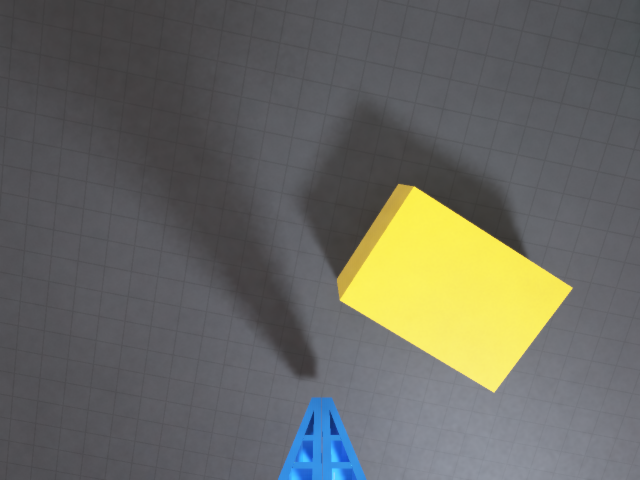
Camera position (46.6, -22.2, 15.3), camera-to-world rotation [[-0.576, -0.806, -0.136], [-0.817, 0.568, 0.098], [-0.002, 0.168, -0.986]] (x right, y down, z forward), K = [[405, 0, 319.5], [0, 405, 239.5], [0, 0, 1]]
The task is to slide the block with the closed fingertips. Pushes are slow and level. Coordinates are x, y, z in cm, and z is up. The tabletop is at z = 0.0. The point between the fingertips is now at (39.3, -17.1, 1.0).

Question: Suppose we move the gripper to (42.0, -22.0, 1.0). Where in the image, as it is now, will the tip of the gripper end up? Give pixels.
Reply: (388, 279)

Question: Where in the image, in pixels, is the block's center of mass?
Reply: (444, 283)

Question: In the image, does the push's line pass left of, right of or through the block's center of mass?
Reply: Left of it

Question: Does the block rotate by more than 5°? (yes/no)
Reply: yes
